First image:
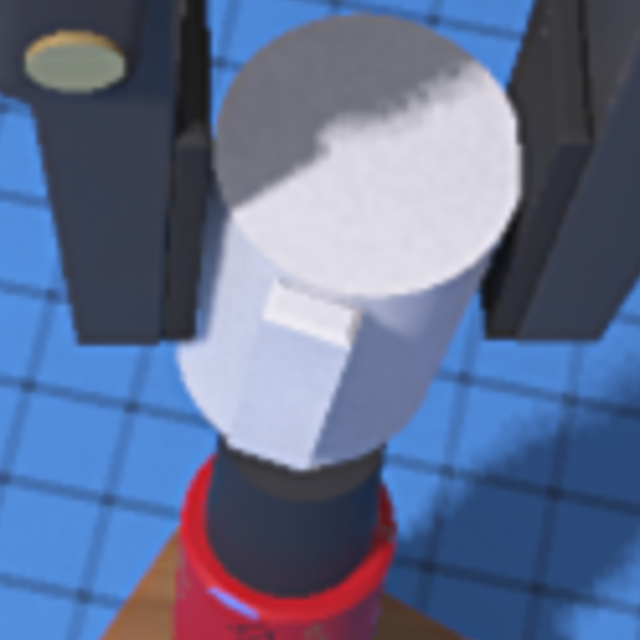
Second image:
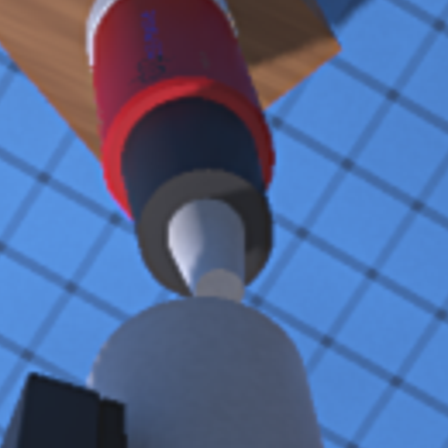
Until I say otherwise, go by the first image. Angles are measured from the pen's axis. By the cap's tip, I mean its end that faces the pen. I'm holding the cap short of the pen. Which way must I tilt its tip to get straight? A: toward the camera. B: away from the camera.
A

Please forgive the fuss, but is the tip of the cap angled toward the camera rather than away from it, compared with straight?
No

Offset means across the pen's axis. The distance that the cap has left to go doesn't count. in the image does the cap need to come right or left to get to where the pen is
right

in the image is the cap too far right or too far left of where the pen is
too far left

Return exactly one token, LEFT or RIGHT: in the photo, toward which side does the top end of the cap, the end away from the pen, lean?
RIGHT

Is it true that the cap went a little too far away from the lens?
No

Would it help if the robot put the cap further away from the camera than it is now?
Yes
